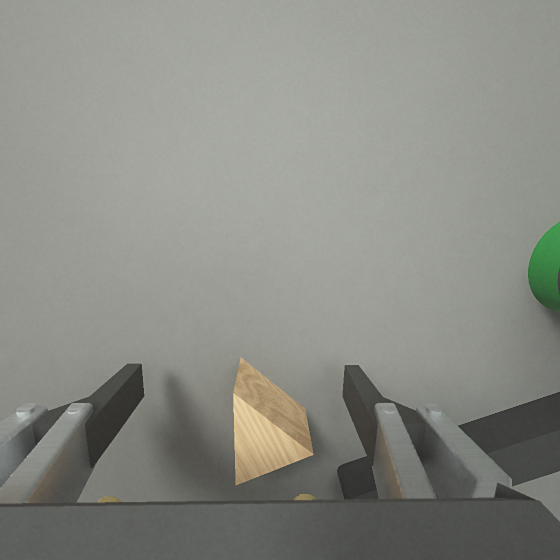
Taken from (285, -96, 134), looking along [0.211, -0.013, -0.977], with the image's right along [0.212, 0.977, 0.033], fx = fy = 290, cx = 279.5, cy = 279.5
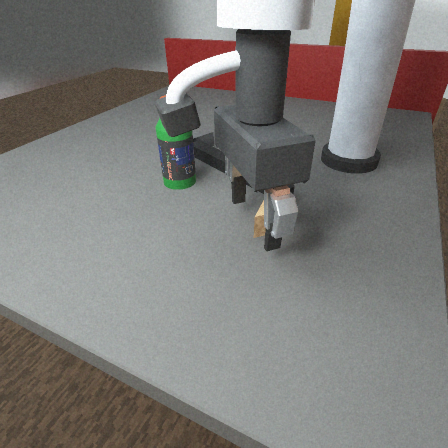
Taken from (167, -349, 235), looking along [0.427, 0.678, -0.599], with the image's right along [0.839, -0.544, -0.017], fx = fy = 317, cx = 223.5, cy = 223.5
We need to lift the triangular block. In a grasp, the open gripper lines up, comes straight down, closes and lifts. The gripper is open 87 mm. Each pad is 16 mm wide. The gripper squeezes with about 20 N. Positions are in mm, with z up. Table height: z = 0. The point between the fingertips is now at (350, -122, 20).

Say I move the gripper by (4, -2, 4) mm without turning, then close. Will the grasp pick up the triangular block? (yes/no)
yes

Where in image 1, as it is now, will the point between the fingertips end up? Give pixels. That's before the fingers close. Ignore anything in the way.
(242, 393)

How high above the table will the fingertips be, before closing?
23 mm

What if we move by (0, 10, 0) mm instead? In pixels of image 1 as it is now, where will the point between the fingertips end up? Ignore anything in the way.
(266, 376)

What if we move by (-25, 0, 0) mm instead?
(230, 328)

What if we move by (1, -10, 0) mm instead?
(223, 386)

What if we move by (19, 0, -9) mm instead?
(255, 404)

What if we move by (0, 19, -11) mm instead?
(285, 359)
